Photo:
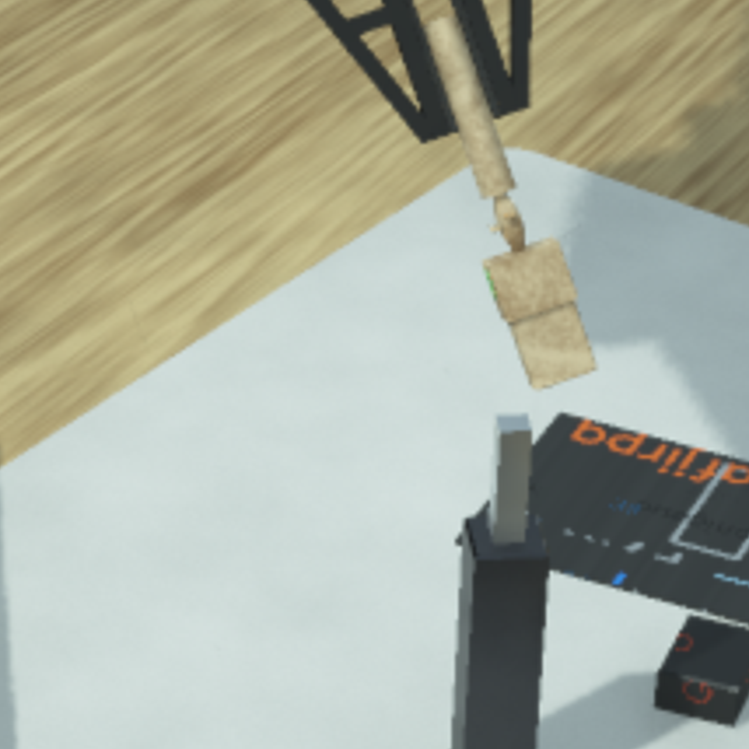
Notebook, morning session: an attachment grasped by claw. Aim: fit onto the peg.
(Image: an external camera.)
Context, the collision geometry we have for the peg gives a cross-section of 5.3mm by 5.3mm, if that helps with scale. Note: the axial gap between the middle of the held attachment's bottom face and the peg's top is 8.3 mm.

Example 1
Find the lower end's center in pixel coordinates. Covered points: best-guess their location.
(563, 377)
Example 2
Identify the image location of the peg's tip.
(513, 422)
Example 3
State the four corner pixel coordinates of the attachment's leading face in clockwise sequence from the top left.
(529, 385), (591, 363), (598, 369), (535, 392)
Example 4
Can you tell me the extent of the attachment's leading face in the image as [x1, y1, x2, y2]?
[529, 363, 598, 392]
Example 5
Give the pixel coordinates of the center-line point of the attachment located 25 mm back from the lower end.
(512, 230)
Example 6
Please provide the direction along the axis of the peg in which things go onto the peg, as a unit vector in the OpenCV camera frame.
[-0.11, 0.83, 0.55]
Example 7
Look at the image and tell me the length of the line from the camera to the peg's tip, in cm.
54.7 cm
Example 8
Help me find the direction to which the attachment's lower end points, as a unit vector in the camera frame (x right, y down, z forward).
[0.31, 0.93, 0.20]
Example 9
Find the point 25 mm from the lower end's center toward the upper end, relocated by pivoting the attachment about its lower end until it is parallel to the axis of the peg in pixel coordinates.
(573, 240)
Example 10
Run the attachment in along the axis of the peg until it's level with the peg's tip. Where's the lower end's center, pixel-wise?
(560, 422)
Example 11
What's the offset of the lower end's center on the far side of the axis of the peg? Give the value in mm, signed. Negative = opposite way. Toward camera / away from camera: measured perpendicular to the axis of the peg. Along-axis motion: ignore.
1.3
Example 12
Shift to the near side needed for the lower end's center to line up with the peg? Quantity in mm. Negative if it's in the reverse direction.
1.3
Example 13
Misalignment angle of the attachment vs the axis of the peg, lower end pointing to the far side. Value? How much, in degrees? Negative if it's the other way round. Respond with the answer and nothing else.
-23
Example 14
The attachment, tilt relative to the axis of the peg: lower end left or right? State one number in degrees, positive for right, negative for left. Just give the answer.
23
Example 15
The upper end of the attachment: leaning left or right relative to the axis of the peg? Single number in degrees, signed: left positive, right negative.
23
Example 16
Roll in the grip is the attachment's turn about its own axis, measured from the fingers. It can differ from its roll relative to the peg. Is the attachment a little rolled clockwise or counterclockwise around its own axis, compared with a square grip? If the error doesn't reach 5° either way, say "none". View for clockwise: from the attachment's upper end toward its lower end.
none
